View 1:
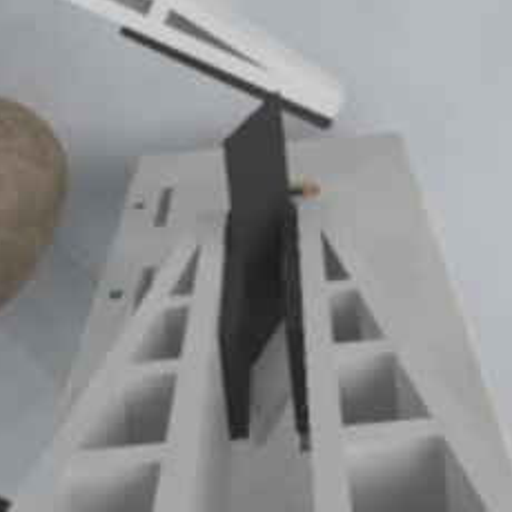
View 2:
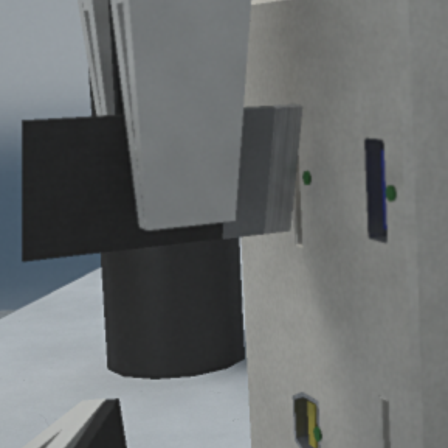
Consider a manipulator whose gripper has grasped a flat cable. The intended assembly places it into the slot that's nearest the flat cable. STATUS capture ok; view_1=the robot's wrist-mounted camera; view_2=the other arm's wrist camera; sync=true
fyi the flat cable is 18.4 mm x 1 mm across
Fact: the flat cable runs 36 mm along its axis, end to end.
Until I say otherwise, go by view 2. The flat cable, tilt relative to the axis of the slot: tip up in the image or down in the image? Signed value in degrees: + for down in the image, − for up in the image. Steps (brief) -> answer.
Tip at (295, 168)
30 mm back along its center line: (73, 188)
If it were straight, that would be at (73, 188)
The difference has a component of 0.0 px down in the image
At about 8.12 px/mm, that's 0.0 / 8.12 = 0.0 mm
Its back end leans asin(0.0 / 30) = 0° that way
Answer: 0
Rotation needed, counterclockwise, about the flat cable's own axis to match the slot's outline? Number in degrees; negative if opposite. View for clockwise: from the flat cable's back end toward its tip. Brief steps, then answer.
Across its tip, its midline runs from (289, 229) to (301, 105)
Matched to the slot, that would run from (298, 235) to (292, 101)
So it's rolled about 18° clockwise
Answer: 18
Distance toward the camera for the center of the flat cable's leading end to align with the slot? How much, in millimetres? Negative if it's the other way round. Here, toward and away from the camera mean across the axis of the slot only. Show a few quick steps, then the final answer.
View 2: tip at (295, 168), slot at (295, 175)
View 1: tip at (284, 403), slot at (305, 405)
Let g be the gap along the axis, d the offset away from view 2's camera, and s the offset downward in view 2
s ≈ -1.0 mm
In view 2 it looks 0.0 mm out along the axis: 0.91 g + 0.41 d = 0.0
In view 1 it looks -2.5 mm across the axis (right is positive): 1.0 d - 0.08 s = -2.5
Solving: g = 1.2 mm, d = -2.6 mm
Answer: -2.6
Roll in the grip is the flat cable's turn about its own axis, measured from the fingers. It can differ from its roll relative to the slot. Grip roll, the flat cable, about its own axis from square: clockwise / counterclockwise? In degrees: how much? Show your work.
Across its tip, its midline runs from (289, 229) to (301, 105)
Square in the fingers, that would run from (298, 235) to (292, 101)
So it's rolled about 18° clockwise
Answer: Clockwise, 18°
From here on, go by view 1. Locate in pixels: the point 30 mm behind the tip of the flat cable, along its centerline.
(258, 165)
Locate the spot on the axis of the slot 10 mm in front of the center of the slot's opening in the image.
(297, 328)
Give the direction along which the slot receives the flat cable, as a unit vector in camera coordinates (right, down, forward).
[0.10, 0.98, 0.18]
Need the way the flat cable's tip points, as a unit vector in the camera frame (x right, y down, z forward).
[0.10, 0.98, 0.18]
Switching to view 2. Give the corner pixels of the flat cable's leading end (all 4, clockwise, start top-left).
(299, 103), (302, 106), (290, 231), (287, 228)
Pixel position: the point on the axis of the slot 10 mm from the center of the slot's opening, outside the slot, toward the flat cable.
(228, 181)
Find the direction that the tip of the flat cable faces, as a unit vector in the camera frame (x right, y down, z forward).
[0.86, -0.07, 0.50]
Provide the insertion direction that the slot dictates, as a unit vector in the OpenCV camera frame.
[0.86, -0.07, 0.50]
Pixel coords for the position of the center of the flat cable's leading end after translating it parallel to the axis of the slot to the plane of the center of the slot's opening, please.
(302, 168)
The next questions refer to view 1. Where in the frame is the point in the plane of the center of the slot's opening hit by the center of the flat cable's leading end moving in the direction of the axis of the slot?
(285, 412)
